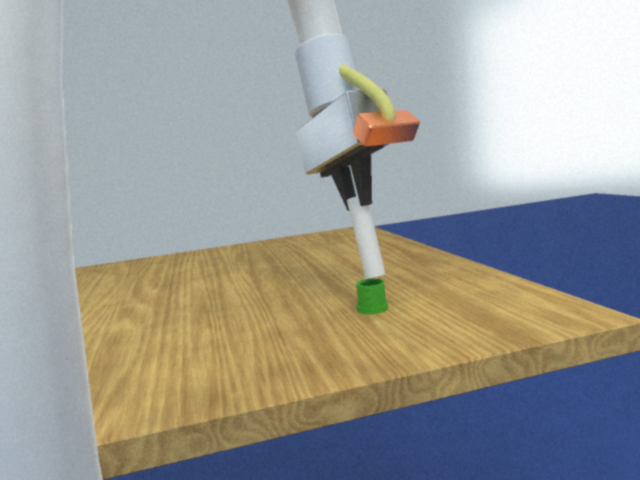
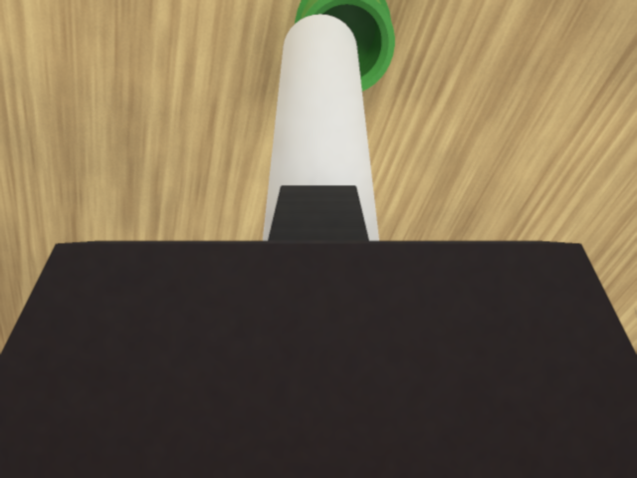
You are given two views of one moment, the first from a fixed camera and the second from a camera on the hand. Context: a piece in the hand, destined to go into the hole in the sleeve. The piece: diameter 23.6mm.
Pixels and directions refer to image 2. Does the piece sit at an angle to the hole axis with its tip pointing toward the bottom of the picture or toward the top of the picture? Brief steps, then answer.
Tip at [319, 52]
50 mm back along its center line: [320, 151]
If it were straight, that would be at [319, 106]
The difference has a component of 46.6 px toward the bottom of the picture
At about 3.99 px/mm, that's 46.6 / 3.99 = 11.7 mm
Its back end leans asin(11.7 / 50) = 14° that way, so its tip points toward the top of the picture
So: Up
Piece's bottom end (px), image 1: [375, 276]
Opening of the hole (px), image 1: [370, 282]
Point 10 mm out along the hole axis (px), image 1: [369, 273]
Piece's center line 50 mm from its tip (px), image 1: [365, 233]
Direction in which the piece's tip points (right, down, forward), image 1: [0.22, 0.97, -0.03]
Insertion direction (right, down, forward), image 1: [0.11, 0.98, 0.18]
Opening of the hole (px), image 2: [345, 46]
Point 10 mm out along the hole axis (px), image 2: [347, 53]
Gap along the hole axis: 5.3 mm
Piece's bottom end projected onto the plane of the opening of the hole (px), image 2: [320, 48]
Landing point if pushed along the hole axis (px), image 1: [375, 280]
